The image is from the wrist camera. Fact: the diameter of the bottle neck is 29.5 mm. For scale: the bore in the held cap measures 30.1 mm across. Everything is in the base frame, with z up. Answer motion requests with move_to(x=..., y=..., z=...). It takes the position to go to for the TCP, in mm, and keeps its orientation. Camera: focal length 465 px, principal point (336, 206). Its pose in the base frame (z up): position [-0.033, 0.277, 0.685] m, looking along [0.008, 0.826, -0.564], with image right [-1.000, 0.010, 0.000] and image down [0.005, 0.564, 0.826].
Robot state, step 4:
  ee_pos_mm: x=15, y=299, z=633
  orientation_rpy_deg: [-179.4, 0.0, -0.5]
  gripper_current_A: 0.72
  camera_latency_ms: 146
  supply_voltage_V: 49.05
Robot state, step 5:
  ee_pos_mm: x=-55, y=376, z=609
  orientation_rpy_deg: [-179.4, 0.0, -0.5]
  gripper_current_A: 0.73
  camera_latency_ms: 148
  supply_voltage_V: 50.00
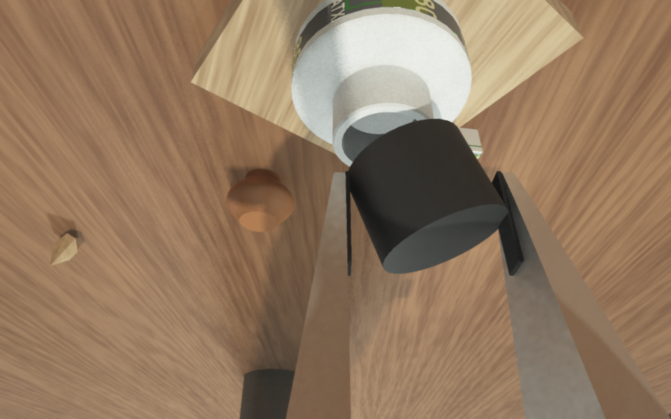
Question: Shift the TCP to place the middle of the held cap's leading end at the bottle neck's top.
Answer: move_to(x=-50, y=377, z=602)
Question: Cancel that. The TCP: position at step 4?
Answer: x=15, y=299, z=633
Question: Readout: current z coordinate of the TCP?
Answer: 609
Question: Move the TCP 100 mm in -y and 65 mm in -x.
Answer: move_to(x=-120, y=276, z=609)
